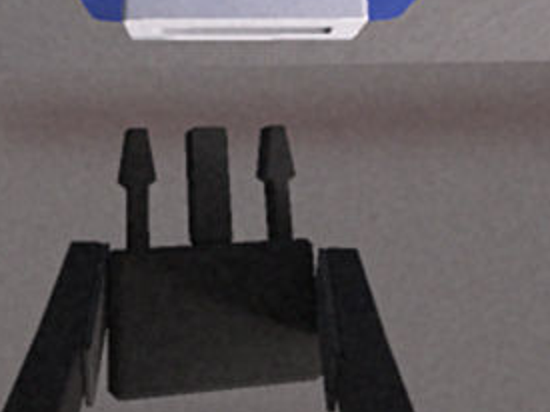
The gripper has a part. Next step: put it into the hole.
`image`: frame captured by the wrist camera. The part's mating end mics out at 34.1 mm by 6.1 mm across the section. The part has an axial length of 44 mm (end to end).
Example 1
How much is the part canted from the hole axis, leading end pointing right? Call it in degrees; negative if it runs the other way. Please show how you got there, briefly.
Leading end at (205, 128)
30 mm back along its center line: (213, 298)
If it were straight, that would be at (205, 298)
The difference has a component of 7.6 px right
At about 5.52 px/mm, that's 7.6 / 5.52 = 1.4 mm
Its rear end leans asin(1.4 / 30) = 3° that way, so its leading end points left
Answer: -3

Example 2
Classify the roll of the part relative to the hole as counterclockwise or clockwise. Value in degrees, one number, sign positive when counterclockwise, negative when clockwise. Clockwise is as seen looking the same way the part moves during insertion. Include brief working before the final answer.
Across its leading end, its midline runs from (126, 130) to (280, 126)
Matched to the hole, that would run from (126, 132) to (284, 124)
So it's rolled about 16° clockwise
Answer: -16

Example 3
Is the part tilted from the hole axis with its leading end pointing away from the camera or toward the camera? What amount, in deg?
Away, 1 degree

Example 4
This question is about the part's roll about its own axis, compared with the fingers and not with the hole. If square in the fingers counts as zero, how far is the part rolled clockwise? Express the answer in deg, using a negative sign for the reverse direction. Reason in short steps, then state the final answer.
Across its leading end, its midline runs from (126, 130) to (280, 126)
Square in the fingers, that would run from (126, 132) to (284, 124)
So it's rolled about 16° clockwise
Answer: 16

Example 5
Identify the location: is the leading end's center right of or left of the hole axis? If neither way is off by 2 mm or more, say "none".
Left

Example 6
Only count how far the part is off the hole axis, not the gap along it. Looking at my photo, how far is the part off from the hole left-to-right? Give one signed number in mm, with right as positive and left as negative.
-7.7 mm

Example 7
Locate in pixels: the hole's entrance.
(243, 31)

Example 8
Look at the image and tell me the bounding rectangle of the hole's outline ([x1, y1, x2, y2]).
[153, 26, 334, 35]

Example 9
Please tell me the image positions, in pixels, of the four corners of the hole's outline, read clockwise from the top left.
(153, 27), (334, 26), (329, 34), (156, 35)

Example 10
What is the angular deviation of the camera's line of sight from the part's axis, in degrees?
84 degrees

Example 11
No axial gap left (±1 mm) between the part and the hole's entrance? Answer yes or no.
No

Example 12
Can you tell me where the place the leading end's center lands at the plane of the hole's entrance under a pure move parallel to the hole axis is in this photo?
(205, 30)
